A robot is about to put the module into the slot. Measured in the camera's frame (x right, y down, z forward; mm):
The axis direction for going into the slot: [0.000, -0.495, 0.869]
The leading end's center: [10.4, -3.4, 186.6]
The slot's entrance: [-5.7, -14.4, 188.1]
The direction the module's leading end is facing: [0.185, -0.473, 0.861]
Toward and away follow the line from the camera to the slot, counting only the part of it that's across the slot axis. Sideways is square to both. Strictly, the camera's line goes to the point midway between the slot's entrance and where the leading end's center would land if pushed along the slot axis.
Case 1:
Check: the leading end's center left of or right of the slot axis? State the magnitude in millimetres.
15.8 mm right
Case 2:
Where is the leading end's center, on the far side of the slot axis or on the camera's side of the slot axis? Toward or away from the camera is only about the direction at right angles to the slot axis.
far side
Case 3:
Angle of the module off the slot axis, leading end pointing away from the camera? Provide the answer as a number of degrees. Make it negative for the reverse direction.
1
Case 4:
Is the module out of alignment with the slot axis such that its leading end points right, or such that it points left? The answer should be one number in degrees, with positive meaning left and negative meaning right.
-11
